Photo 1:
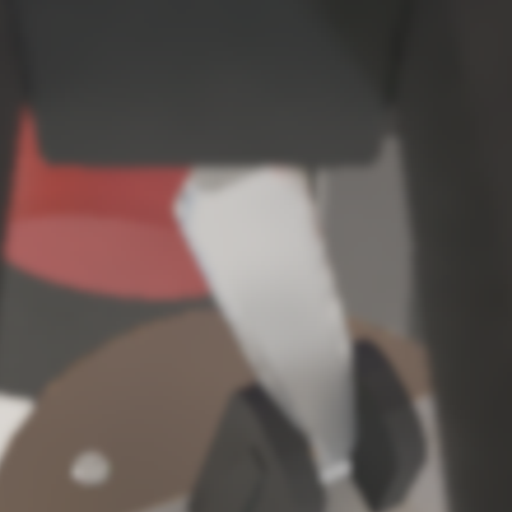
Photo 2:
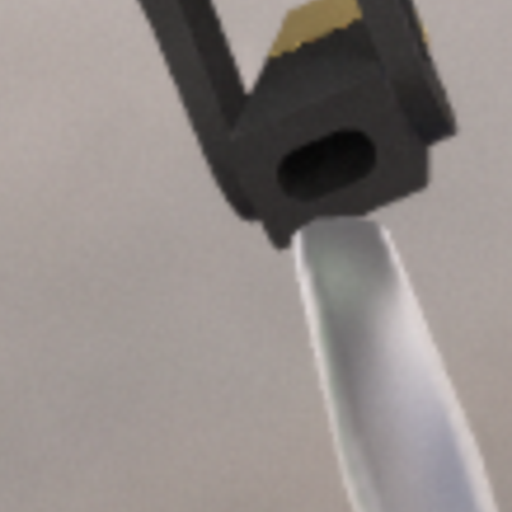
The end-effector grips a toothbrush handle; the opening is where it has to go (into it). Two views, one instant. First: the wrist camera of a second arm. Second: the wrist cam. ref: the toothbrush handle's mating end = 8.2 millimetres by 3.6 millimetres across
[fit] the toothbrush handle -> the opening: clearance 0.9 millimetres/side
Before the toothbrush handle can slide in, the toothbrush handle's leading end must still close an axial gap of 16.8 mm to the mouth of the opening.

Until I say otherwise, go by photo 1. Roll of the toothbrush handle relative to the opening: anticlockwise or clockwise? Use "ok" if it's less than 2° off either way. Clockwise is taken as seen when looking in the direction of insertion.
clockwise
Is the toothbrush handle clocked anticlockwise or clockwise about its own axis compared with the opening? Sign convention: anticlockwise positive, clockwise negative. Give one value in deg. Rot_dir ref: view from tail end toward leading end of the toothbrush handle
-23
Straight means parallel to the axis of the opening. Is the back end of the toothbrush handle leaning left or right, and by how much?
Right, 8°
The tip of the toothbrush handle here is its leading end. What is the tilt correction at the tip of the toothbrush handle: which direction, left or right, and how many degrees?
Right, 8°
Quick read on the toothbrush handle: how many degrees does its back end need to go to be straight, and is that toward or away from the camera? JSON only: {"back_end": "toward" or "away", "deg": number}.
{"back_end": "toward", "deg": 3}
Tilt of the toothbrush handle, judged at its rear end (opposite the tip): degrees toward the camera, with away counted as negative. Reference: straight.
-3°
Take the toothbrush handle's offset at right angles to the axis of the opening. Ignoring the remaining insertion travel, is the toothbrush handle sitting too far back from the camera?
Yes.
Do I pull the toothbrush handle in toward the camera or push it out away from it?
Pull it in toward the camera, 1.7 mm.
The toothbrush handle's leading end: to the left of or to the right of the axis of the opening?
right
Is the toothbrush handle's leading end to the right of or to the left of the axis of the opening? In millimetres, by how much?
right, 1.3 mm
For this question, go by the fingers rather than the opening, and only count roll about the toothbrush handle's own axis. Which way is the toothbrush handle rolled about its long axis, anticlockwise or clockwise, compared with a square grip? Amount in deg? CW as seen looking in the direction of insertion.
anticlockwise, 1°
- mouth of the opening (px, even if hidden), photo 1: (209, 63)
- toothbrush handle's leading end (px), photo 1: (231, 167)
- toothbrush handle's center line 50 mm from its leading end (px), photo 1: (306, 364)
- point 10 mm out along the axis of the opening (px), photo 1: (209, 145)
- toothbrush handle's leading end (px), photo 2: (336, 229)
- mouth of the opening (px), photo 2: (326, 165)
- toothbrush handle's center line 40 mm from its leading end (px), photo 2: (396, 419)
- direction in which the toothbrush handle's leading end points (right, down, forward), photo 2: [-0.18, -0.21, 0.96]
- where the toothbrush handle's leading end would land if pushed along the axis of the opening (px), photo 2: (346, 175)
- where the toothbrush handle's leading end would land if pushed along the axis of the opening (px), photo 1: (235, 35)
